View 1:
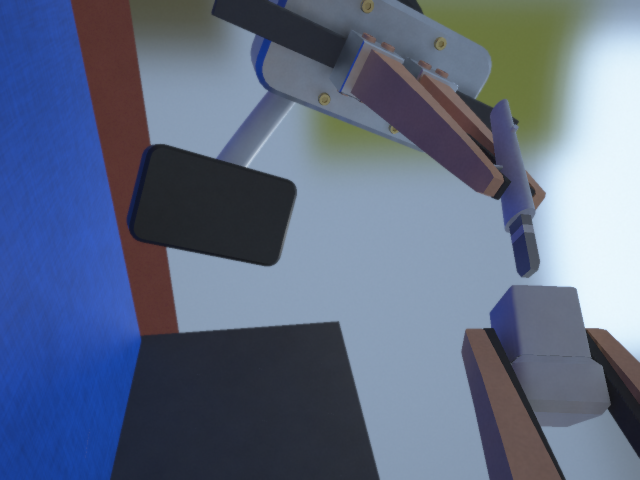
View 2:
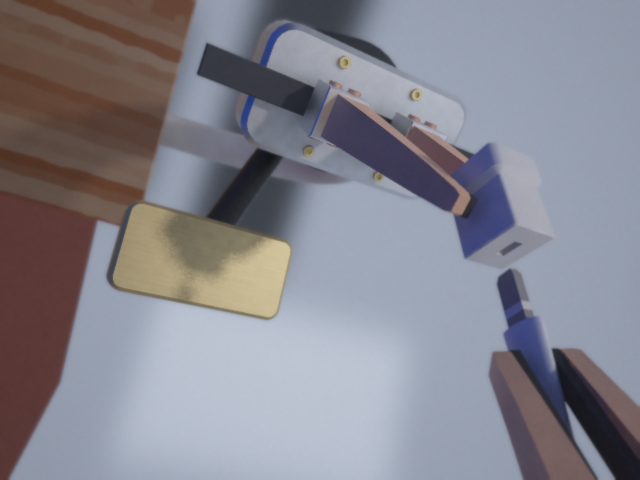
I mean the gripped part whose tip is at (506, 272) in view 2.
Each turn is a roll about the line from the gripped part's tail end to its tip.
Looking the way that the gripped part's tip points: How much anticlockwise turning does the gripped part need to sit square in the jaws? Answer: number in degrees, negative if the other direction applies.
+21.3
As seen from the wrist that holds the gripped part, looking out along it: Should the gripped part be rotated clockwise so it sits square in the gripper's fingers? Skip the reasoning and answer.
No
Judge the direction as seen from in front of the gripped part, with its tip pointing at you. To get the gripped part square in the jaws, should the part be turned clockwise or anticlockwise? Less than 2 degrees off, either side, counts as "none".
Clockwise
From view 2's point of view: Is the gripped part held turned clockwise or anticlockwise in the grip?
Clockwise
